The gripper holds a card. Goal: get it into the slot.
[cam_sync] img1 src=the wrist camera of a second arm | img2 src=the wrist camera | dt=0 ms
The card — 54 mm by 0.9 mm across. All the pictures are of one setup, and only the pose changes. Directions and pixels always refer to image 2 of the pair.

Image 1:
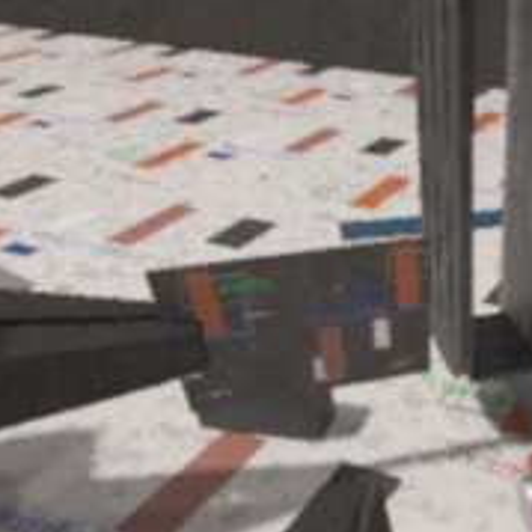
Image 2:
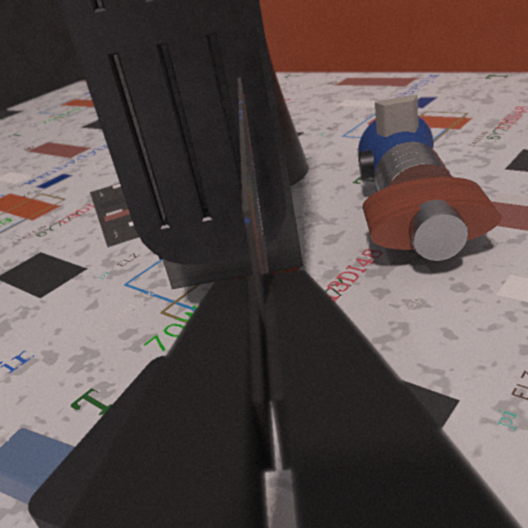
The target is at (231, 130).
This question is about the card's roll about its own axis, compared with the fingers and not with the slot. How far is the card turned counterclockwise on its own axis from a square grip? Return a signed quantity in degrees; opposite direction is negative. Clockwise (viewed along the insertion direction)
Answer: 0

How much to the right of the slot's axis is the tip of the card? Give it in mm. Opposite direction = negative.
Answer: +5.9

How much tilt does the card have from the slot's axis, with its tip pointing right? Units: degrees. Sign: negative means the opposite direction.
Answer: 0

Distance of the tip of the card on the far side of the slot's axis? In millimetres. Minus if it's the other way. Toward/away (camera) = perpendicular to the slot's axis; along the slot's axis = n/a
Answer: +9.3
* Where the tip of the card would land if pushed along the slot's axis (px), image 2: (252, 158)
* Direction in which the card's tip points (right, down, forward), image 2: [-0.04, -0.52, 0.85]

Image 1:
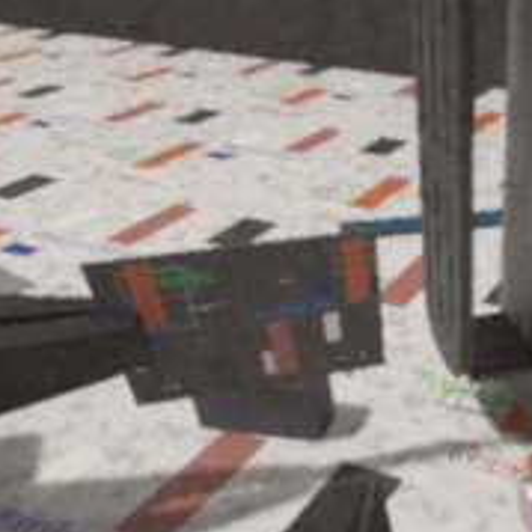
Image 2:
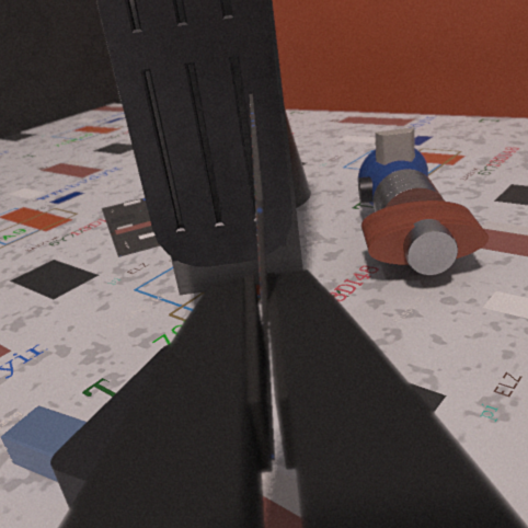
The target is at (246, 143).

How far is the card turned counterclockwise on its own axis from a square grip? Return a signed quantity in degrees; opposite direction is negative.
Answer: -5

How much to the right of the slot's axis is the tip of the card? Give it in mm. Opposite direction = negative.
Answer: +2.1

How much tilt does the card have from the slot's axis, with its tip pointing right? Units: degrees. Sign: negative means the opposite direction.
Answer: 0

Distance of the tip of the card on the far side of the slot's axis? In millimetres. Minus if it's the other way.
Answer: +6.3
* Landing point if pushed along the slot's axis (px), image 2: (254, 161)
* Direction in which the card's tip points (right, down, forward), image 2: [-0.03, -0.46, 0.89]
